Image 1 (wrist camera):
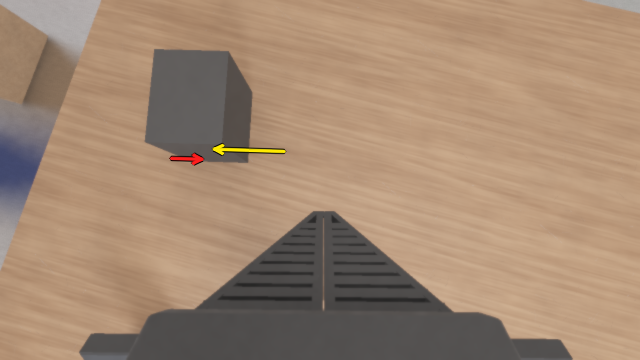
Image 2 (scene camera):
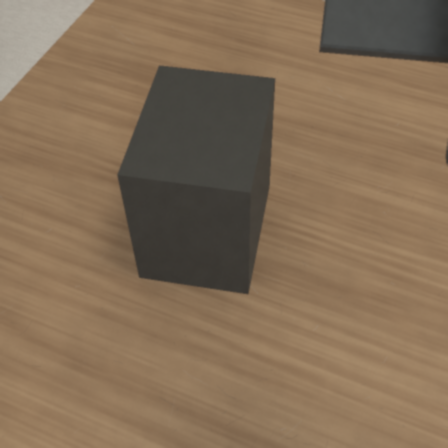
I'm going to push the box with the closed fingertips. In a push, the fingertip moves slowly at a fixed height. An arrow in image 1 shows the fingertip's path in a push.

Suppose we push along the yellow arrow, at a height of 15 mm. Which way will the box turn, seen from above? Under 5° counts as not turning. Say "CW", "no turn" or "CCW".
CW

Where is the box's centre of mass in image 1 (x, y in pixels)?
(207, 113)
